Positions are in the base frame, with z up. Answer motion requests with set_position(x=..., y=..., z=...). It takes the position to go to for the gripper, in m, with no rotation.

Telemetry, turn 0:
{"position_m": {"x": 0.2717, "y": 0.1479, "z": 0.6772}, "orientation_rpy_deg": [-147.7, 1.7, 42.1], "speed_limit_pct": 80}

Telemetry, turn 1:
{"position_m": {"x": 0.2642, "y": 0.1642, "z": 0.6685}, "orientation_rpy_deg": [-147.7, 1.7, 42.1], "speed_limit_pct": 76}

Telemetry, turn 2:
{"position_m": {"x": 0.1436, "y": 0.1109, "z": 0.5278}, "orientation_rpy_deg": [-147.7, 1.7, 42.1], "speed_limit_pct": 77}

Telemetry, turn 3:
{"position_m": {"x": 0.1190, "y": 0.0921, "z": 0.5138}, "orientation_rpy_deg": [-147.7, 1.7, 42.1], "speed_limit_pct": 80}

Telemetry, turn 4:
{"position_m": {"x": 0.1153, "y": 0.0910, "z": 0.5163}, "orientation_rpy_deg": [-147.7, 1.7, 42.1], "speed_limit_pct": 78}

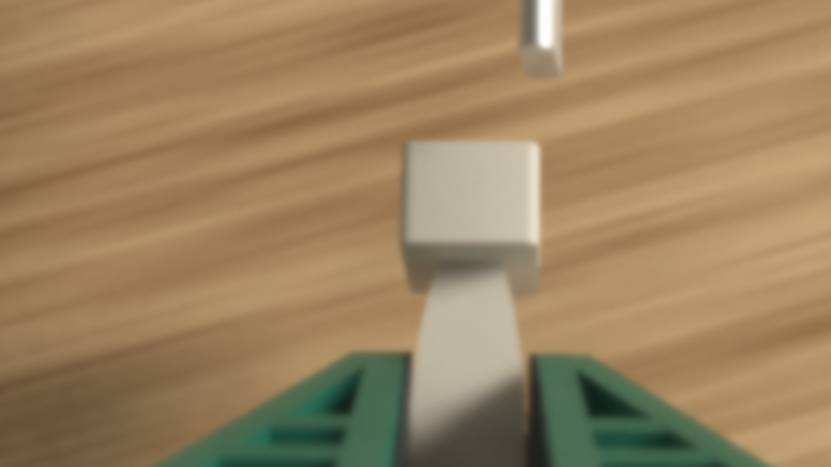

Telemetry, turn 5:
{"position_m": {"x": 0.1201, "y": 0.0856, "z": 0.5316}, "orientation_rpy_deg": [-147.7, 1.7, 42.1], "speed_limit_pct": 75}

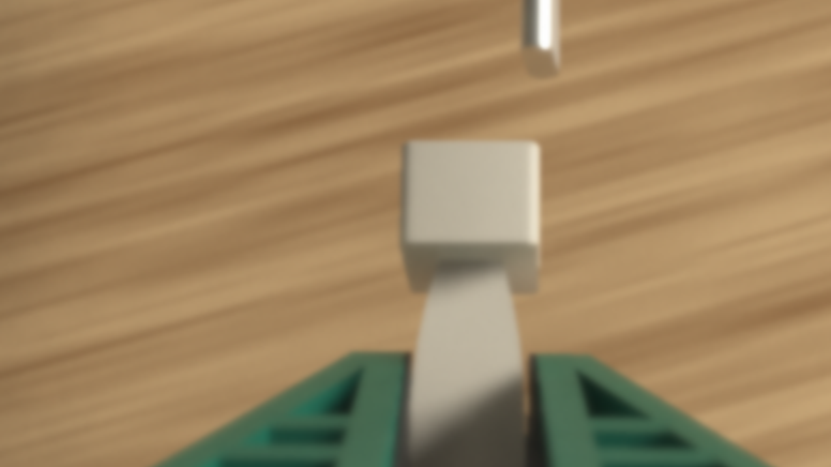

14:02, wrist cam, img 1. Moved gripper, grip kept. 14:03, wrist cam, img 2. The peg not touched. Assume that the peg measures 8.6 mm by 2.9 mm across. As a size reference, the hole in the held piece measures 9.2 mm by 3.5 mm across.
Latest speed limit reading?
75%
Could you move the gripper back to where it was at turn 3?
set_position(x=0.1190, y=0.0921, z=0.5138)
